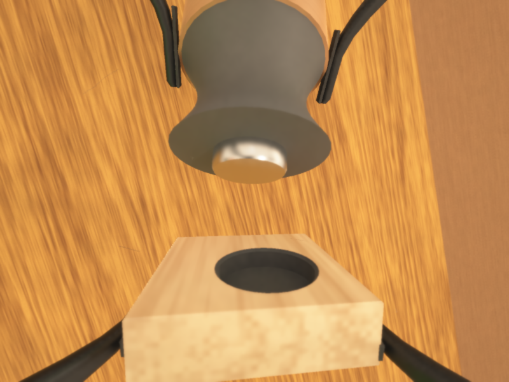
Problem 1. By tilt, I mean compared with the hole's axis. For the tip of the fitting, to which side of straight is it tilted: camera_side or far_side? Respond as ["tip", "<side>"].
["tip", "camera_side"]
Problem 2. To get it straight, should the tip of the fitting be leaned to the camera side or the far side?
Lean it 23° to the far side.
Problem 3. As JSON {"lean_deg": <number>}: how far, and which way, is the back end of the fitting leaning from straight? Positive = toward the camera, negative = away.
{"lean_deg": -23}
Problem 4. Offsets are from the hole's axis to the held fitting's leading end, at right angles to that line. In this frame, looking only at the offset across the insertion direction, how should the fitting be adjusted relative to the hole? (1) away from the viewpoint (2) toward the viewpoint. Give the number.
2
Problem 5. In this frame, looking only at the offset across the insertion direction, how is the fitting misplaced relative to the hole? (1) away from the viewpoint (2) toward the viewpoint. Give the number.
1
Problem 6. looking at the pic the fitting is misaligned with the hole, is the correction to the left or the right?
to the right
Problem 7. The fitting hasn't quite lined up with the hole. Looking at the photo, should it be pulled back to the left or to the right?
It should be pulled back to the right.
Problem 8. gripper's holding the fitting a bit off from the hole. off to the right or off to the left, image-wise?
to the left
